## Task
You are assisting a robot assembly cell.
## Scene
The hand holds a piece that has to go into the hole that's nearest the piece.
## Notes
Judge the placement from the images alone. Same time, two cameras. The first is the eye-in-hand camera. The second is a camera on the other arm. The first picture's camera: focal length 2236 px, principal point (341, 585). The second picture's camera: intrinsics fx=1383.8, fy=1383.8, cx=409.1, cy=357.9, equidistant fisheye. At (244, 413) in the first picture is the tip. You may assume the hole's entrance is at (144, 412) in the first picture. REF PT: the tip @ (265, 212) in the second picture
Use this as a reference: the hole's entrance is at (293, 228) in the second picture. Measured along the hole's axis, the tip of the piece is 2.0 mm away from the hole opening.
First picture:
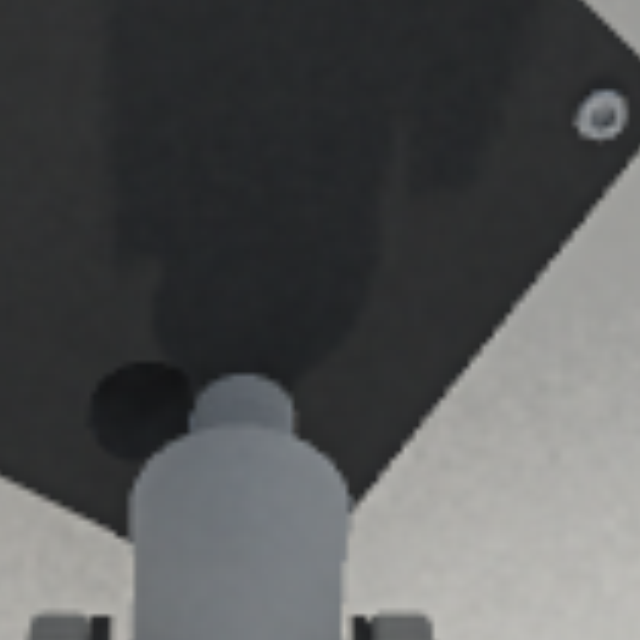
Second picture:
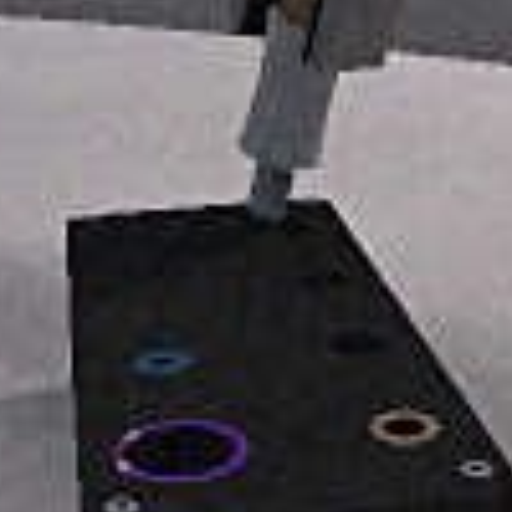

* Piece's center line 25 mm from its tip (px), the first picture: (237, 604)
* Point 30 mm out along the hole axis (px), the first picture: (203, 597)
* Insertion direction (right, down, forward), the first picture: [-0.22, -0.53, 0.82]
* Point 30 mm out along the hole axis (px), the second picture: (290, 92)
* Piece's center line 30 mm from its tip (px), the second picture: (296, 82)
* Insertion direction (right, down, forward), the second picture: [0.00, 0.92, 0.39]
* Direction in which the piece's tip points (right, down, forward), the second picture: [-0.25, 0.88, 0.39]
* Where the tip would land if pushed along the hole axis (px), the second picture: (265, 221)
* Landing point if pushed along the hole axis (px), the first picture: (239, 402)
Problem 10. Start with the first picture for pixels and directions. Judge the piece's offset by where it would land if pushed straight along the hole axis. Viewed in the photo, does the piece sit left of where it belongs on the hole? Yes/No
No
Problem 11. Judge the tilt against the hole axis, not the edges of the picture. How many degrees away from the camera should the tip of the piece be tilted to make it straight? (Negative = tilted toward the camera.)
4.9°
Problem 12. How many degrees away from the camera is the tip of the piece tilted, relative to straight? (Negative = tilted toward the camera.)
-4.9°
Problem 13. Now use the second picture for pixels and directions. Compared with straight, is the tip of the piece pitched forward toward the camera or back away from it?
The tip is pitched back away from the camera.
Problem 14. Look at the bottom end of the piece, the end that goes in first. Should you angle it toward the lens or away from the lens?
toward
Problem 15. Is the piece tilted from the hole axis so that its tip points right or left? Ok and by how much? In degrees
Left, 14.2°
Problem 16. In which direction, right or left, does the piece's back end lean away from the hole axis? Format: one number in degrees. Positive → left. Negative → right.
-14.2
